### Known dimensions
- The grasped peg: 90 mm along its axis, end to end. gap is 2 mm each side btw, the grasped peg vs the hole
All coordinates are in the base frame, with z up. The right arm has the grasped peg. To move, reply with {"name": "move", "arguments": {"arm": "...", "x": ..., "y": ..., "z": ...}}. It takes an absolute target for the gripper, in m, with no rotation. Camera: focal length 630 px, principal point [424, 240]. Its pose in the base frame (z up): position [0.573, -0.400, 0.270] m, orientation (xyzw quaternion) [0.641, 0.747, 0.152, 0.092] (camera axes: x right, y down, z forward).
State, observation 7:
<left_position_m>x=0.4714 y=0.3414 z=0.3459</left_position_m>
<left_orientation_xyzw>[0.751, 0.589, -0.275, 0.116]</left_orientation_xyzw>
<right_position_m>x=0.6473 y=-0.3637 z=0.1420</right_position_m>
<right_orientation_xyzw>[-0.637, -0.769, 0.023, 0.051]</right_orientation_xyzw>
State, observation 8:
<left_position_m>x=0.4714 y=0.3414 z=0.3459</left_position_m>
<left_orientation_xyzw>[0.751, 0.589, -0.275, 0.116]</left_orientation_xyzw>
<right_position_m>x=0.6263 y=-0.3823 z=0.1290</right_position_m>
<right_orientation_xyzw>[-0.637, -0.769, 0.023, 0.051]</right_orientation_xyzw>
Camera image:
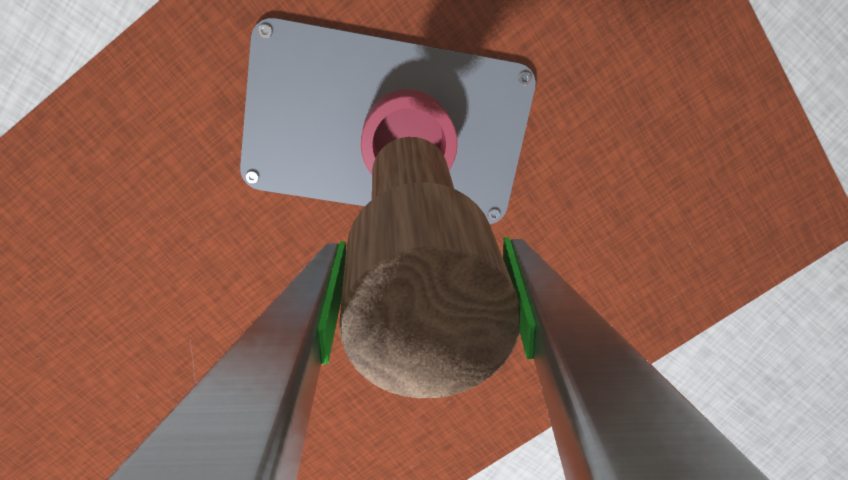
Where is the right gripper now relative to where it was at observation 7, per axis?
x=-0.0210 y=-0.0186 z=-0.0130

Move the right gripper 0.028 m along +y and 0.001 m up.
{"name": "move", "arguments": {"arm": "right", "x": 0.6263, "y": -0.3543, "z": 0.1300}}
